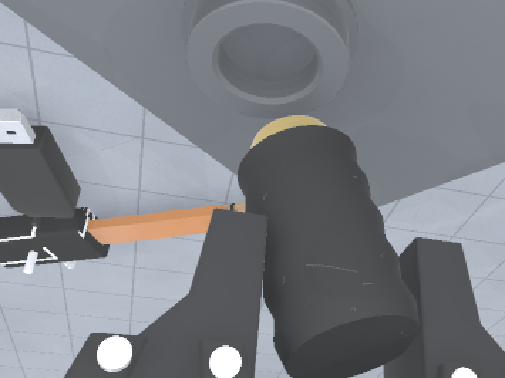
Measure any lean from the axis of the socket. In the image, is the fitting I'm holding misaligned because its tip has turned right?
No

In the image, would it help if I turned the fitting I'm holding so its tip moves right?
Yes

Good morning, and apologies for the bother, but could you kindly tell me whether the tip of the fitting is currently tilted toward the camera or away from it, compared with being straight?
Away

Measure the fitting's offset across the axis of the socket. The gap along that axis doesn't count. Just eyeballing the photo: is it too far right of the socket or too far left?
It's too far right.

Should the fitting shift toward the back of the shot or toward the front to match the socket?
Toward the front

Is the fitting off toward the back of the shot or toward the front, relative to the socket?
Toward the back

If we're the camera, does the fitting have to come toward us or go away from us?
toward us
